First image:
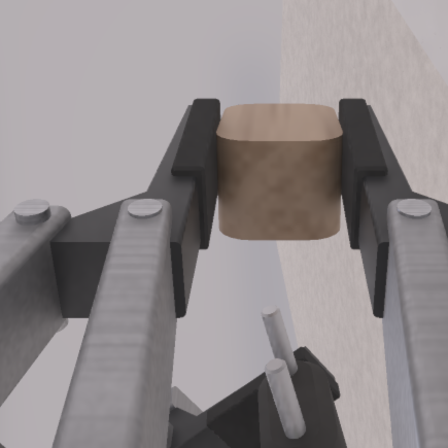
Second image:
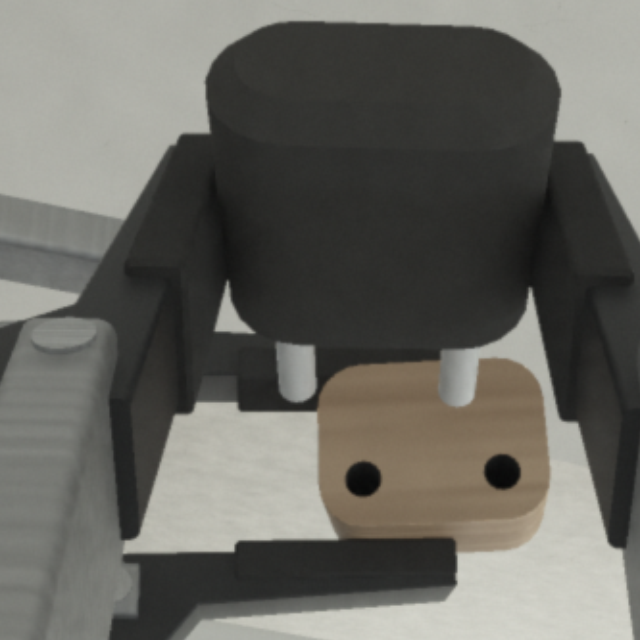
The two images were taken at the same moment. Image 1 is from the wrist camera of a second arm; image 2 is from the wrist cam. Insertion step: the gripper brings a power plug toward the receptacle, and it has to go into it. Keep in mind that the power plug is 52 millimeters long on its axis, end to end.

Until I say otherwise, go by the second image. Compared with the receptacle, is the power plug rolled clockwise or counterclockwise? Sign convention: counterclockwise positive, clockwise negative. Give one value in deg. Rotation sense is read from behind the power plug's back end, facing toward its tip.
-3.2

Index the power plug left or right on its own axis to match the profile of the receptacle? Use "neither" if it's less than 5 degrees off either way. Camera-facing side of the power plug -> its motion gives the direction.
neither

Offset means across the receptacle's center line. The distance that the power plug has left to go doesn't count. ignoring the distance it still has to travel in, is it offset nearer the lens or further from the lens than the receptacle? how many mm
further from the lens, 4.0 mm

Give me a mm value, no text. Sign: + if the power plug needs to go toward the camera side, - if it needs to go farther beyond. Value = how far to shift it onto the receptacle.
4.0

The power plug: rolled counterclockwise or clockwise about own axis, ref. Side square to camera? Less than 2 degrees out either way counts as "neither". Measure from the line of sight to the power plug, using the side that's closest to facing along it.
neither

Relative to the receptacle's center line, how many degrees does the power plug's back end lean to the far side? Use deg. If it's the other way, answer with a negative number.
14.1

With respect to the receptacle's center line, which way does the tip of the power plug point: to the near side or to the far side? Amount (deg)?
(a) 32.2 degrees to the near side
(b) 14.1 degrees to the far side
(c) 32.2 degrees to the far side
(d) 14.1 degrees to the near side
d

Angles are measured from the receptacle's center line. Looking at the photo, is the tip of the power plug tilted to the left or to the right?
To the left.
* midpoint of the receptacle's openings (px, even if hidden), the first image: [254, 210]
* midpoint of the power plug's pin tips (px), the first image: [271, 335]
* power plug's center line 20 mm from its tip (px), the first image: [295, 410]
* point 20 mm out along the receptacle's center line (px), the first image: [255, 298]
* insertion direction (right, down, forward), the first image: [0.00, -0.96, -0.27]
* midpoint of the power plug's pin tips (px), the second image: [377, 391]
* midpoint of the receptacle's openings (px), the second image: [432, 475]
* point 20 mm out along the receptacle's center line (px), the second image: [428, 430]
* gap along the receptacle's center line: 25.3 mm
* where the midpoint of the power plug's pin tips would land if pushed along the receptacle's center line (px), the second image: [388, 453]
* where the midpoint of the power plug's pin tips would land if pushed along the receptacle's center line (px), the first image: [271, 220]
